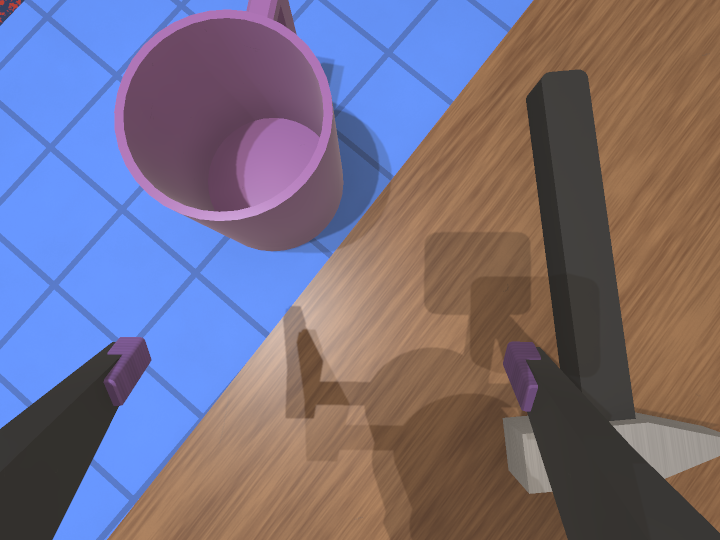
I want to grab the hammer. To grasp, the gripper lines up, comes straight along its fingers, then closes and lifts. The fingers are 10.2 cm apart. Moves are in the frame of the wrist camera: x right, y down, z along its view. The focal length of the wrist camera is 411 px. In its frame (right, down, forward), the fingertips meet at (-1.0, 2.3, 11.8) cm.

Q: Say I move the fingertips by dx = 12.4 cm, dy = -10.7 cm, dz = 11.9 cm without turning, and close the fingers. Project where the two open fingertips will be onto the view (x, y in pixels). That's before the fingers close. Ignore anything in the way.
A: (469, 122) and (647, 124)

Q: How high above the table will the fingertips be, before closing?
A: 1.0 cm

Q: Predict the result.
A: It swings in the fingers, since they grip too far from its center of mass.
